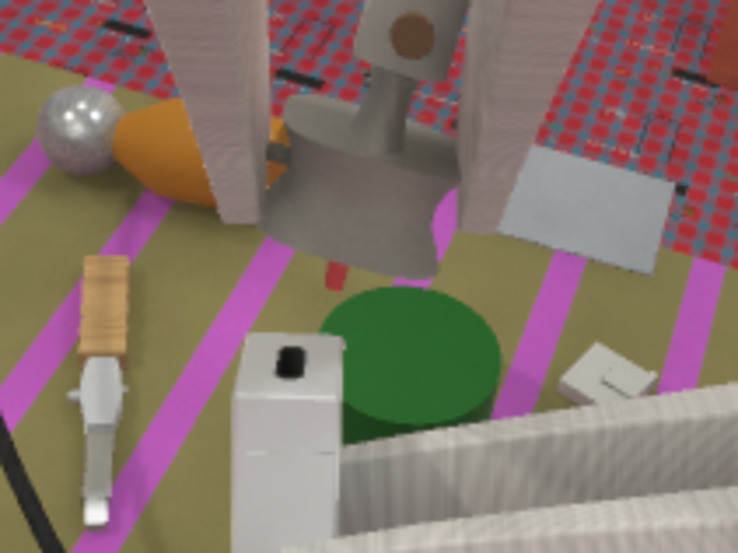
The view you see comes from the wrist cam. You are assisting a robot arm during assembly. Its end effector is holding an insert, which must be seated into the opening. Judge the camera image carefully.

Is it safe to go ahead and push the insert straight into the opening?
Not yet. Swing the insert's tail end 14 deg left, pivoting on its tip. Move the insert 5.1 mm left and 4.8 mm towards the camera. Then slide it straight in.
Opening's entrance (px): [291, 362]
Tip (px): [333, 278]
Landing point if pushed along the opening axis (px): [331, 348]
